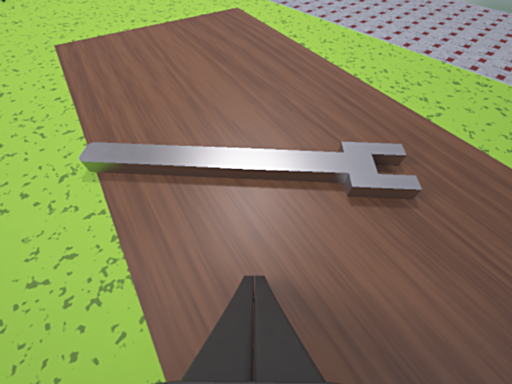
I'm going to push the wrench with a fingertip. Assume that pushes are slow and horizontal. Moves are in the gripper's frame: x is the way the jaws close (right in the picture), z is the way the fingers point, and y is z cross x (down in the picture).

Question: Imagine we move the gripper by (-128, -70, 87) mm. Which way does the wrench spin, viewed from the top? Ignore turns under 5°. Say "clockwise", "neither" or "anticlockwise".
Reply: clockwise
